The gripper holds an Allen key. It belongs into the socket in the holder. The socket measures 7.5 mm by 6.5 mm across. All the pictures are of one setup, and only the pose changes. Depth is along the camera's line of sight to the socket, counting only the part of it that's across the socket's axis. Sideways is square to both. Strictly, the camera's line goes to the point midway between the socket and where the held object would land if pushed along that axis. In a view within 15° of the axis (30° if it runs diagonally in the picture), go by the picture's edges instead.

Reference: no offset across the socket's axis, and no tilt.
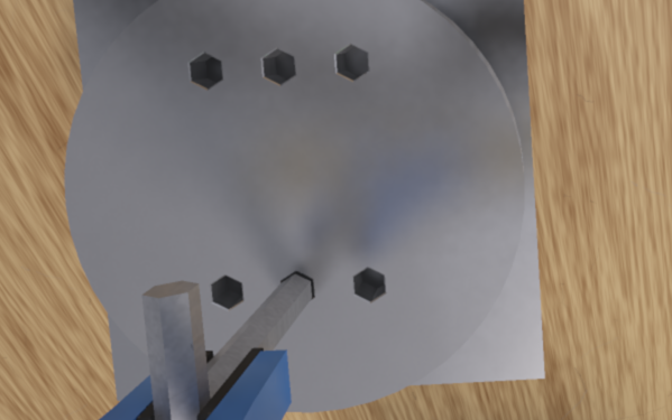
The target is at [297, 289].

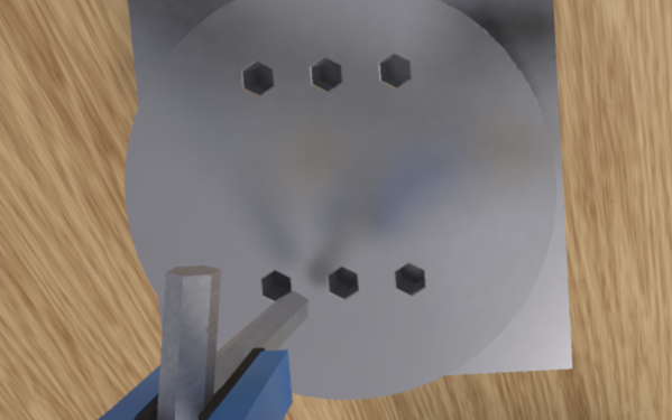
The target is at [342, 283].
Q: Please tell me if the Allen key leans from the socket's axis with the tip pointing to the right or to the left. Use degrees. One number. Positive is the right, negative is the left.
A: -0.9

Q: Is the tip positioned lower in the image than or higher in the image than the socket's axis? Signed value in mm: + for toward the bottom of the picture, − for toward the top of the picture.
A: 2

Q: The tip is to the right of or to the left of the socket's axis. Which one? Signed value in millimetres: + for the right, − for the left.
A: -8

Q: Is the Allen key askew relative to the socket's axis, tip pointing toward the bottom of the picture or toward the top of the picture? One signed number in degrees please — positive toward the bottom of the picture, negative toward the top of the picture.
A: 5.8
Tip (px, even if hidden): [293, 307]
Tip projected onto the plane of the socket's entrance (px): [307, 289]
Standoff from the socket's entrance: 11 mm

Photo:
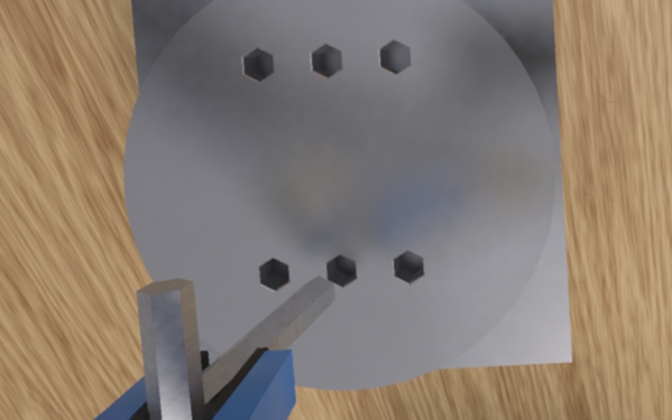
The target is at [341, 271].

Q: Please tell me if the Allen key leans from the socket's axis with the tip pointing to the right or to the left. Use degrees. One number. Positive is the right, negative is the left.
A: 6.0

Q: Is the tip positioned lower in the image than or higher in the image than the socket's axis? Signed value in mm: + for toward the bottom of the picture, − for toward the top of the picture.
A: 1

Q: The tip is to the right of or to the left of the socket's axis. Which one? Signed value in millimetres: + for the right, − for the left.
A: -2

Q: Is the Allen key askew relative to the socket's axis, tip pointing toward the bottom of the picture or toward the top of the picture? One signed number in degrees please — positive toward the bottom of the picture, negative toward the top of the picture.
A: -1.7
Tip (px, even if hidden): [320, 291]
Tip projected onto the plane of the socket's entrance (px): [332, 277]
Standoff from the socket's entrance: 10 mm

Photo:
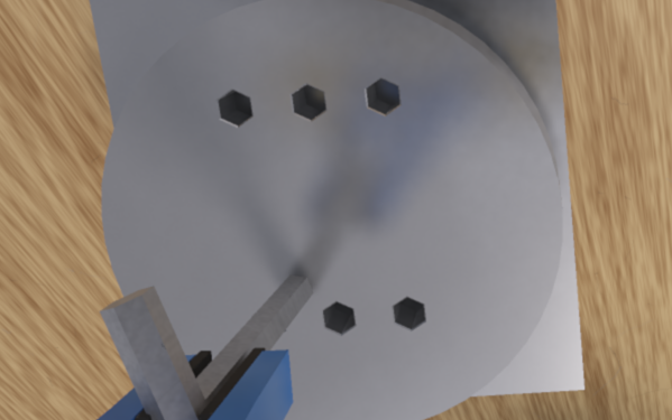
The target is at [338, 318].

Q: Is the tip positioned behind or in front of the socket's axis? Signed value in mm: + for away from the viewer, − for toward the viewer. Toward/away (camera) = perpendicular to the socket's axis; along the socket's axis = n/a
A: -1

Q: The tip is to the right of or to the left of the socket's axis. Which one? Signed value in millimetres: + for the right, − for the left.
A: -11

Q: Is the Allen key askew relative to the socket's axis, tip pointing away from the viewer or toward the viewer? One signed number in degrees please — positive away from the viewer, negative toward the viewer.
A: 5.9
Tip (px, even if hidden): [297, 289]
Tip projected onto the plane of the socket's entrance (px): [297, 288]
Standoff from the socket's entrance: 0 mm

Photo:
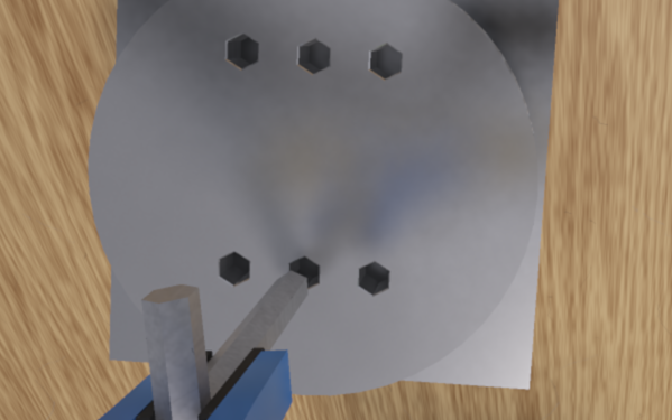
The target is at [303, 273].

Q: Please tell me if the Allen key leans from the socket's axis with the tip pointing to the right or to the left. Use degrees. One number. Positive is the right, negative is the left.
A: -1.0

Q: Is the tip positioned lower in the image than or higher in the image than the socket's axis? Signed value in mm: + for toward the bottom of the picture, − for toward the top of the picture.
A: 1

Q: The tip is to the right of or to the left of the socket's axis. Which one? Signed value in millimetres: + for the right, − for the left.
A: -1

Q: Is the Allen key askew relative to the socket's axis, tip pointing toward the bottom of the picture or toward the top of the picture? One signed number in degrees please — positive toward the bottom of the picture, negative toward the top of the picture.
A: -1.3
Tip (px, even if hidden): [293, 286]
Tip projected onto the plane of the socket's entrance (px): [298, 279]
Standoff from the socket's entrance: 4 mm

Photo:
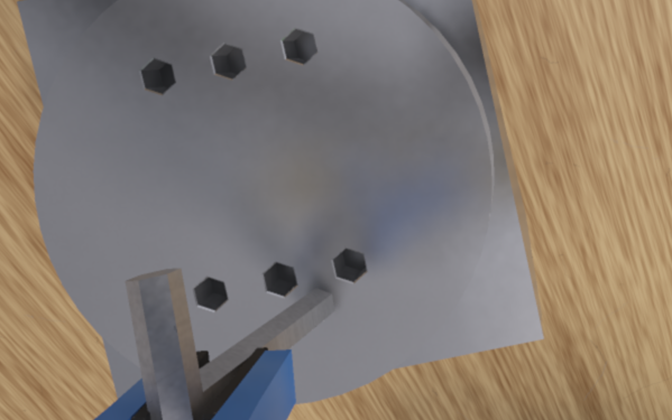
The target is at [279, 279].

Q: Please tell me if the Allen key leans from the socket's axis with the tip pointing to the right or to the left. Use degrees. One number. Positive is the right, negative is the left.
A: 5.7

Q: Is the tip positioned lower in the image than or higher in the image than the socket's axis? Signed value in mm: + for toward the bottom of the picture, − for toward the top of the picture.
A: 5

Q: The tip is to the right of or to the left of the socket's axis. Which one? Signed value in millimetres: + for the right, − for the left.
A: 9

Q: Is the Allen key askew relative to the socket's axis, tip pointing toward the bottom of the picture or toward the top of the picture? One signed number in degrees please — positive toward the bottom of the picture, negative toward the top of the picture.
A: 3.5
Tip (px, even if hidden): [320, 304]
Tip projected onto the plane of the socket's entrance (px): [320, 303]
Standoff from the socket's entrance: 1 mm

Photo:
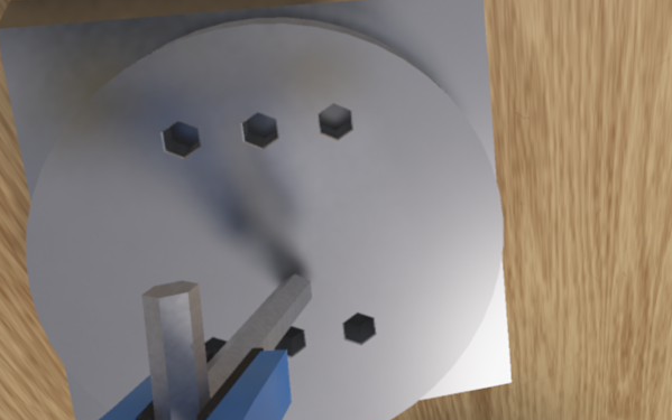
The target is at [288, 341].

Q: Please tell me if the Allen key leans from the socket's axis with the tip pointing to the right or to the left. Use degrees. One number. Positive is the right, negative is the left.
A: 14.5

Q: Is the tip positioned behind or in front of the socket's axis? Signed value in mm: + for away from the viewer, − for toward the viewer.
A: -13

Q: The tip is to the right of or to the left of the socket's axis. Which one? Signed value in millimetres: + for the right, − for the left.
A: 1

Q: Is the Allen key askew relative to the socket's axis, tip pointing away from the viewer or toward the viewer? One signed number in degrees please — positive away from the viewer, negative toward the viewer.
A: 4.2
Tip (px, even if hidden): [297, 289]
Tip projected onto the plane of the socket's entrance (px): [297, 284]
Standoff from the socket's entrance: 3 mm

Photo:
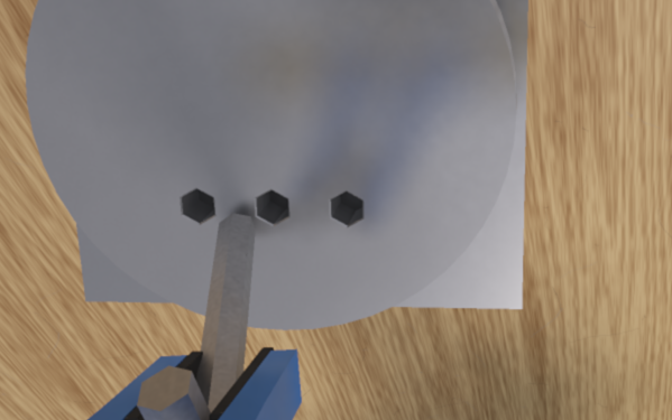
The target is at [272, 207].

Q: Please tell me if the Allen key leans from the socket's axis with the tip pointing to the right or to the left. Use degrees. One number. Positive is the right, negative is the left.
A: -13.1

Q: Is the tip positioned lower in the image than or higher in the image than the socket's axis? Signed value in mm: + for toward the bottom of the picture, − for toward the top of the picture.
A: 3

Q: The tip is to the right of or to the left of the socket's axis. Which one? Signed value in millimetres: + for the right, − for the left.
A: -7

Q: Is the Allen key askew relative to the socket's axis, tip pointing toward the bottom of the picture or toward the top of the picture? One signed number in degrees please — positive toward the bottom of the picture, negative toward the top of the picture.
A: -17.7
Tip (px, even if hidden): [237, 225]
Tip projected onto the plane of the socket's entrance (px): [239, 222]
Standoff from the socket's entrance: 1 mm
